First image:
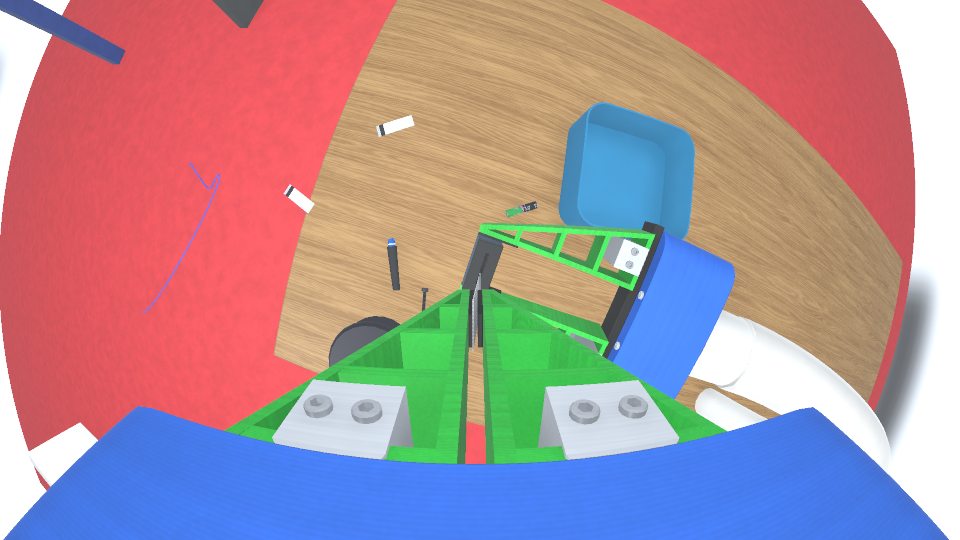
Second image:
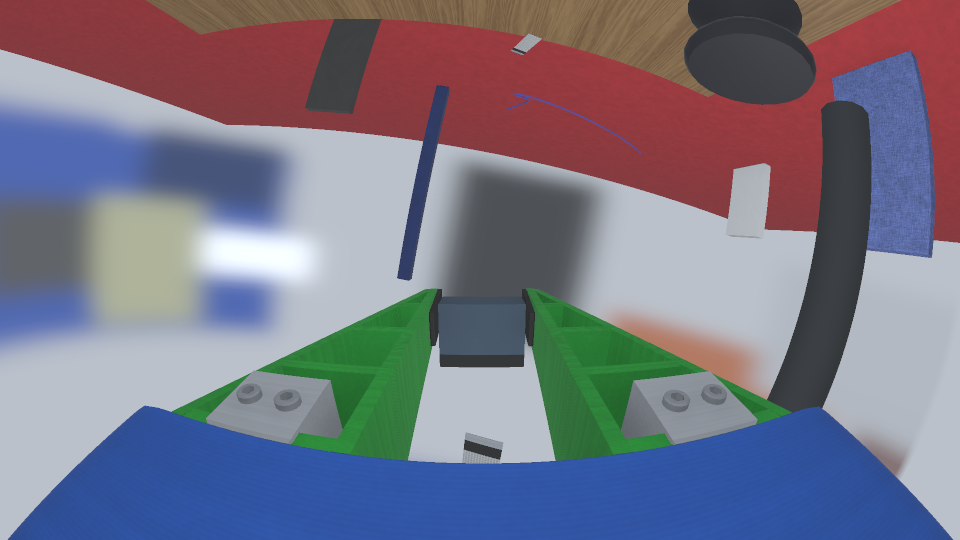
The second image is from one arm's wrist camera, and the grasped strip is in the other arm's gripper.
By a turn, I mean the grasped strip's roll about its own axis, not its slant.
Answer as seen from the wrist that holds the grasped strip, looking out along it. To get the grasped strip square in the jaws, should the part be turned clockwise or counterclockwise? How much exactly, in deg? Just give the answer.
0°
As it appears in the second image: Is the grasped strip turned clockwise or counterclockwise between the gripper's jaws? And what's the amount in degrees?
0°
